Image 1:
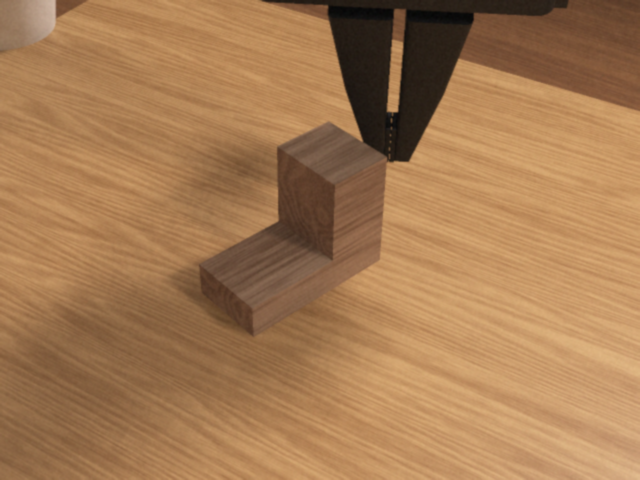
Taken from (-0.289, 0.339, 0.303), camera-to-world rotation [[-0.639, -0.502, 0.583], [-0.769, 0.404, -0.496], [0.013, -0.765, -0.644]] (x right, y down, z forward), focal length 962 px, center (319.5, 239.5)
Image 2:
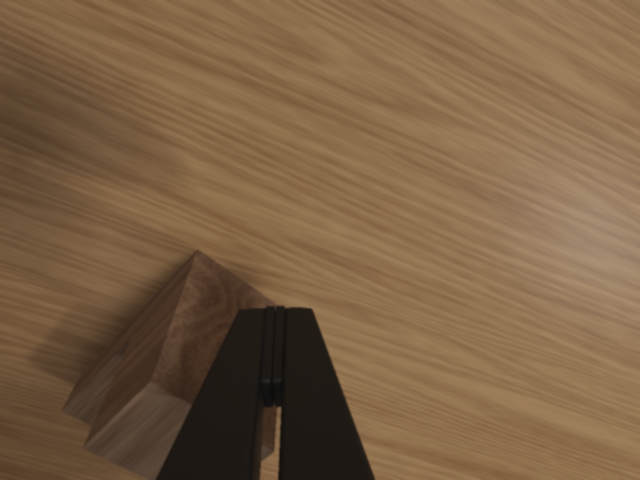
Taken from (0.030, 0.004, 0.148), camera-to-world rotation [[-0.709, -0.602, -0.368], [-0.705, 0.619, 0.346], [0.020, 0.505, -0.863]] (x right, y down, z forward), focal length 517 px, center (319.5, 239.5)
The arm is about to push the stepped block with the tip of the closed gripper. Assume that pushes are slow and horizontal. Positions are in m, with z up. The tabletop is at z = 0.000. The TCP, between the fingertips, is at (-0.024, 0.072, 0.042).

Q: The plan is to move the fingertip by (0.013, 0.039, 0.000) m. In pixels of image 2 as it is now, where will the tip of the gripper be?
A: (147, 373)

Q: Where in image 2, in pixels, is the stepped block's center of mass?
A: (182, 372)

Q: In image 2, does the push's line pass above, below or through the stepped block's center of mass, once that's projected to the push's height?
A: Above it

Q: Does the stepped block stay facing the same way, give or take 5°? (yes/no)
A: no

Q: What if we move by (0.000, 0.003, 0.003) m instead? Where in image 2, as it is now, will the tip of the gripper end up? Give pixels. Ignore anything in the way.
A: (267, 333)

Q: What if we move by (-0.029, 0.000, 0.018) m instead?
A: (357, 426)

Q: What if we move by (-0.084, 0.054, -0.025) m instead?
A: (343, 469)

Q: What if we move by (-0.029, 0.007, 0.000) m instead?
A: (334, 387)
